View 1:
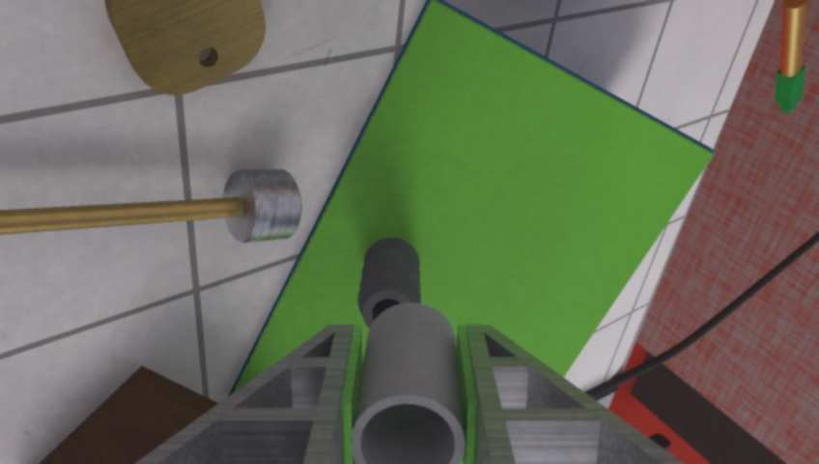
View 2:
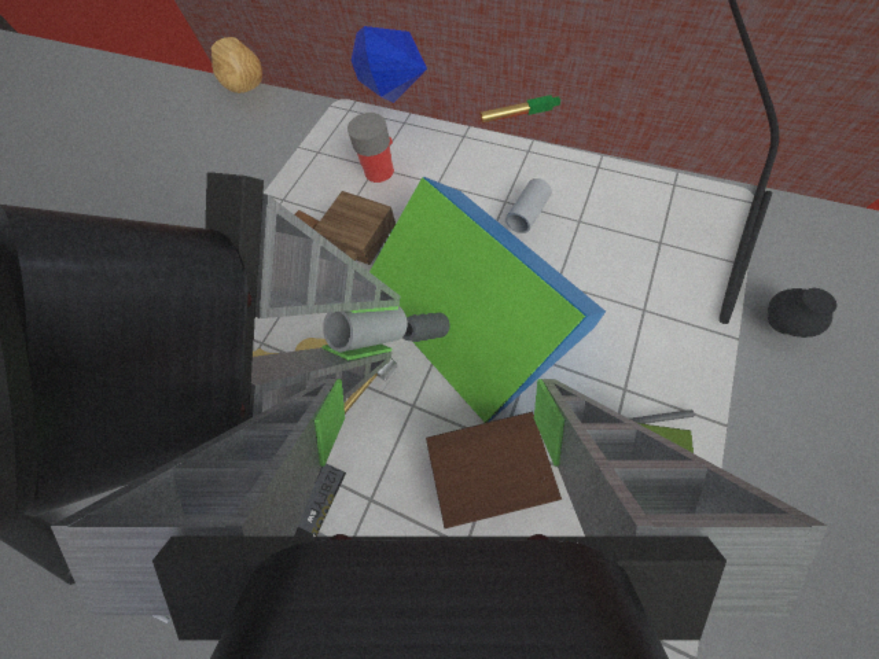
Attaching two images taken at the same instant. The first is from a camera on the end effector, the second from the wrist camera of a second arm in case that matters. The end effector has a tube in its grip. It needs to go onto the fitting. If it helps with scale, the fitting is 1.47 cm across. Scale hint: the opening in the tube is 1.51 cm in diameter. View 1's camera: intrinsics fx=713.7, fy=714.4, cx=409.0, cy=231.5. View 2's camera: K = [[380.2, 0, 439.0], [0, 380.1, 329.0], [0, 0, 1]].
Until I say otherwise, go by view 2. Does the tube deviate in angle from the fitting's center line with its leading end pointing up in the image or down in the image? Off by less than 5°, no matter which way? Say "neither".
neither
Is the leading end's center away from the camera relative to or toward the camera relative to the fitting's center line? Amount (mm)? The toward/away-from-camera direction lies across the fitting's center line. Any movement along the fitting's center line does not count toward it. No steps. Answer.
toward, 2.2 mm
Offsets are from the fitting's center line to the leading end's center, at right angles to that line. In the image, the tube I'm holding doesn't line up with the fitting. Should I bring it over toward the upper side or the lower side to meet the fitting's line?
lower
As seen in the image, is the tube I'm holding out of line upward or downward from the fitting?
upward
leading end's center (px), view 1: (411, 342)
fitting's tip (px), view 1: (388, 313)
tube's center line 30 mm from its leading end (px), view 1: (408, 429)
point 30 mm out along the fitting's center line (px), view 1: (384, 386)
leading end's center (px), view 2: (392, 322)
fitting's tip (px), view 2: (407, 329)
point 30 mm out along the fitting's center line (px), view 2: (364, 335)
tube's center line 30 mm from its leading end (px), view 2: (345, 329)
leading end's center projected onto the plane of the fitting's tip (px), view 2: (409, 320)
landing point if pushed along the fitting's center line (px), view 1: (411, 315)
